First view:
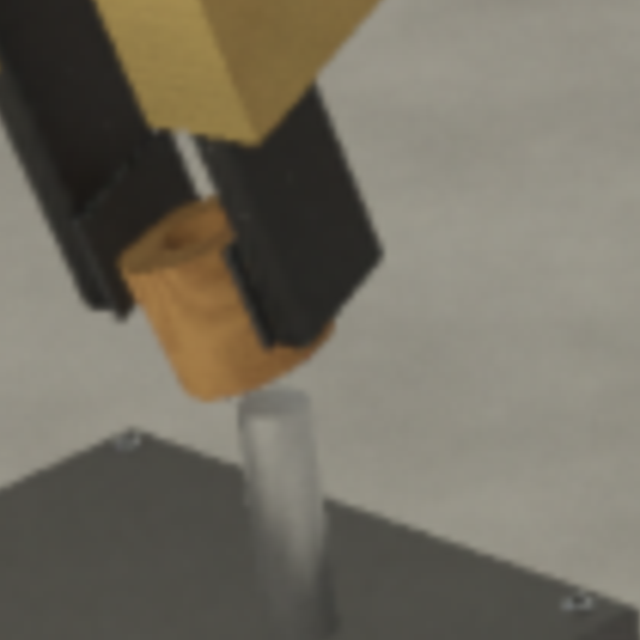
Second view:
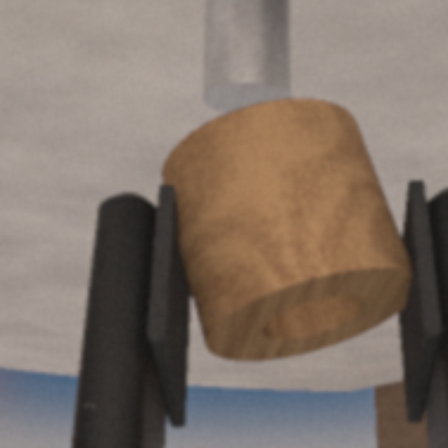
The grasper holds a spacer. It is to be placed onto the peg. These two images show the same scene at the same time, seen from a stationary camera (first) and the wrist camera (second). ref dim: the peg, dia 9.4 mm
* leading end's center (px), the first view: [260, 357]
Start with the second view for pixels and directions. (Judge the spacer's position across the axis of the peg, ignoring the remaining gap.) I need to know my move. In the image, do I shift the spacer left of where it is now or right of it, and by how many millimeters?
Left of it, 1.3 mm
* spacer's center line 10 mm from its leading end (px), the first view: [227, 290]
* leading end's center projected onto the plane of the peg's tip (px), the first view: [266, 400]
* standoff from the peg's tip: 0.60 cm
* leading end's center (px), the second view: [260, 153]
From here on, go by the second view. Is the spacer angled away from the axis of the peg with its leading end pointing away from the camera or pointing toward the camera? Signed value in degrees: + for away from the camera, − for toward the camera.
11
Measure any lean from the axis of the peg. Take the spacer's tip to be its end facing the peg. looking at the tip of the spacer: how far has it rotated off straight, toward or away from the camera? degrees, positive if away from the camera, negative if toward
+11°
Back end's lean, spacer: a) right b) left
a
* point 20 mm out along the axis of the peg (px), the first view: [255, 257]
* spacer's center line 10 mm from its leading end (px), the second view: [287, 237]
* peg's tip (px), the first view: [273, 402]
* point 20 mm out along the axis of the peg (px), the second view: [247, 284]
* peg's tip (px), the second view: [247, 99]
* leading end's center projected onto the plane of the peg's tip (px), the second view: [260, 100]
